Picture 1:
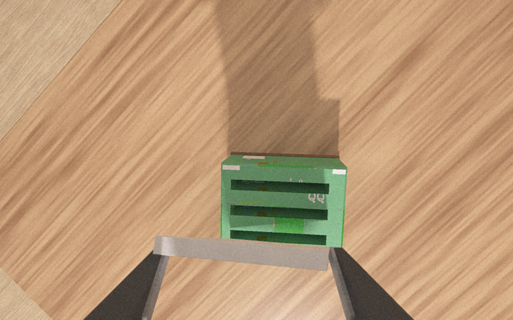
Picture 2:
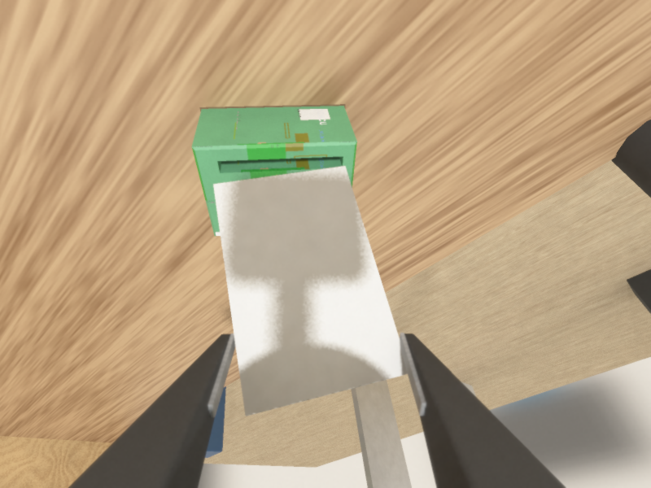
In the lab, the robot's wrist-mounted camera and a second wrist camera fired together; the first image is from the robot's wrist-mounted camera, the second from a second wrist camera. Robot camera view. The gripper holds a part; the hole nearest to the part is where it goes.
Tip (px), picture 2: [281, 178]
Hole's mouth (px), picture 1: [277, 237]
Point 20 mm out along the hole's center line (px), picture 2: [283, 188]
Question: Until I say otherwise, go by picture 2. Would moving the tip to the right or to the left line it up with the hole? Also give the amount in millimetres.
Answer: 0.7 mm right
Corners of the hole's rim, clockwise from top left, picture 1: [230, 229], [326, 235], [326, 245], [230, 239]
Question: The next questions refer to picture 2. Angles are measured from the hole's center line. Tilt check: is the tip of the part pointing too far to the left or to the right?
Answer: left
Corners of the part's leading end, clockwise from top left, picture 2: [213, 183], [345, 165], [343, 173], [215, 191]
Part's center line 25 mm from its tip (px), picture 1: [270, 248]
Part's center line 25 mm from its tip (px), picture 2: [292, 224]
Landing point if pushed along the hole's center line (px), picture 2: [280, 162]
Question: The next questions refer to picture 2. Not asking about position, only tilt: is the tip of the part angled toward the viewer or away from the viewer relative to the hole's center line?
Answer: Toward
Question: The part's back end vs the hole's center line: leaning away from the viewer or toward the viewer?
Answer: Away
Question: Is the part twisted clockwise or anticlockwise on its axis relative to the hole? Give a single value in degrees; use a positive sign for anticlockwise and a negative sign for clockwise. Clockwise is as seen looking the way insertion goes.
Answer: 0
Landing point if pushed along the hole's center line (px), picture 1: [278, 239]
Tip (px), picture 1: [277, 248]
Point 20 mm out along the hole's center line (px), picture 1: [276, 249]
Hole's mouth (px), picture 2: [281, 164]
